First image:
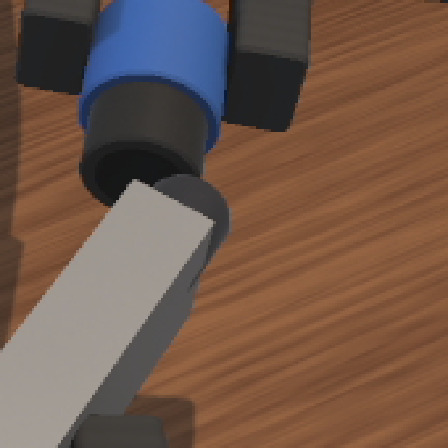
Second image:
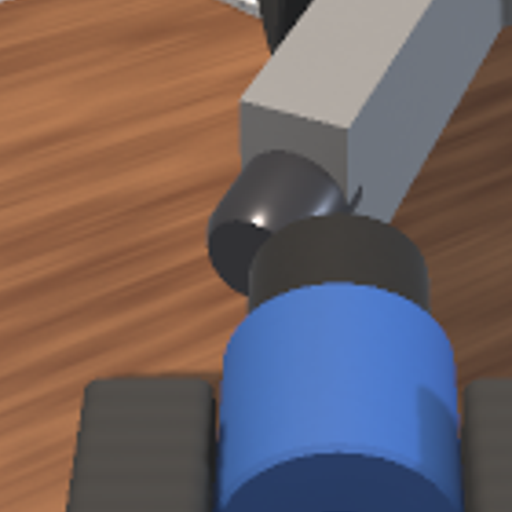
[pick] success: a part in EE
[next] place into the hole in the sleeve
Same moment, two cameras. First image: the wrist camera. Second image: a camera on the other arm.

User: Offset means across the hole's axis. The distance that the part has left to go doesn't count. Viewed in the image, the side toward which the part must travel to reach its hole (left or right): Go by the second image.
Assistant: Right
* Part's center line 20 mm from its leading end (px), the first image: [107, 325]
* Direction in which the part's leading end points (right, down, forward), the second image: [-0.38, 0.42, -0.82]
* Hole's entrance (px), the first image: [139, 179]
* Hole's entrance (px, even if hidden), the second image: [338, 277]
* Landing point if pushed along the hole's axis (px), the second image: [252, 276]
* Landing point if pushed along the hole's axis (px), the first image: [198, 190]
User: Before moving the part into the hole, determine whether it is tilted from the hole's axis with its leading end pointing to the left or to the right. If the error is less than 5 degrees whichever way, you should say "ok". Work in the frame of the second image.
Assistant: Left
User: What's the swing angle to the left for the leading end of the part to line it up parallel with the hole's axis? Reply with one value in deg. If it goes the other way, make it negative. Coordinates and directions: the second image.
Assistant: -22
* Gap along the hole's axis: 1.7 mm
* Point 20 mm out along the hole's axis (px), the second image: [338, 112]
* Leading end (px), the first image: [197, 201]
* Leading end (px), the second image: [252, 261]
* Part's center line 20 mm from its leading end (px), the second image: [349, 115]
